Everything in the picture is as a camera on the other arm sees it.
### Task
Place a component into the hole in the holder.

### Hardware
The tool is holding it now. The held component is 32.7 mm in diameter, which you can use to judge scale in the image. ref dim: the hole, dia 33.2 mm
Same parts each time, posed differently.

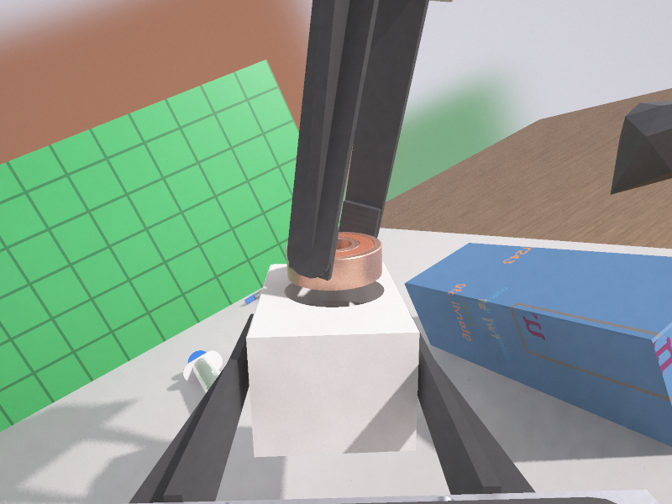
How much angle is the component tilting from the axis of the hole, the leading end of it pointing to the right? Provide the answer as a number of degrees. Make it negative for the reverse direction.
1

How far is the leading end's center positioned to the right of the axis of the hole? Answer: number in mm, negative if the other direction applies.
0

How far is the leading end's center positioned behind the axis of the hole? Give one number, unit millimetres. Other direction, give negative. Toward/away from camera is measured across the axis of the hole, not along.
7

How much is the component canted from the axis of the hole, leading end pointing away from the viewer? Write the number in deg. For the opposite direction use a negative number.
3

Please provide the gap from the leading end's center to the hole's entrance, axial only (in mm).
4 mm

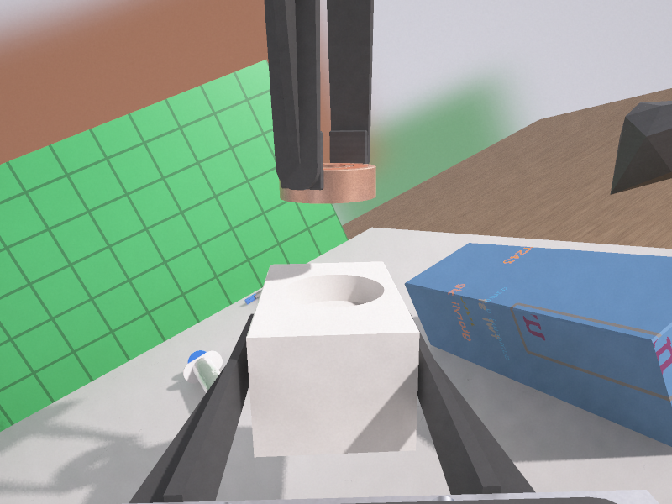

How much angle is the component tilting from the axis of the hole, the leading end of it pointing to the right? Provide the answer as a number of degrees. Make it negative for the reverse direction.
0

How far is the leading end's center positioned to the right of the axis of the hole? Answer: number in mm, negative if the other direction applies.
-2

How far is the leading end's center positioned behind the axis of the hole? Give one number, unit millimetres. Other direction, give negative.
12

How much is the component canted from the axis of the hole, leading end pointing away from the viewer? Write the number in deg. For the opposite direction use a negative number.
0

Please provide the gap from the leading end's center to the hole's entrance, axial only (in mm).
29 mm

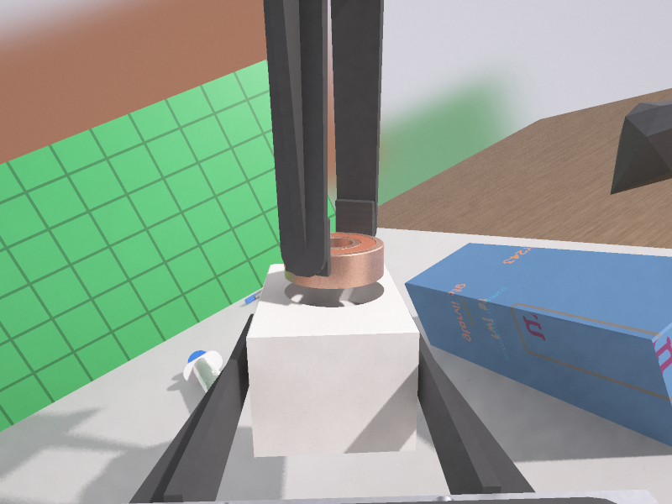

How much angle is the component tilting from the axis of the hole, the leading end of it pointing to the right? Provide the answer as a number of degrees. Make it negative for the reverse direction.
0

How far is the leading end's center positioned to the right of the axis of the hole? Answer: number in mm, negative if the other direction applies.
0

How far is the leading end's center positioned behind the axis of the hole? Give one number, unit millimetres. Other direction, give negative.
0

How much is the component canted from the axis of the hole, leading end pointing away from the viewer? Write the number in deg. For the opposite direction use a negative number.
0

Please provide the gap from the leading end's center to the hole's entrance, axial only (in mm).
6 mm
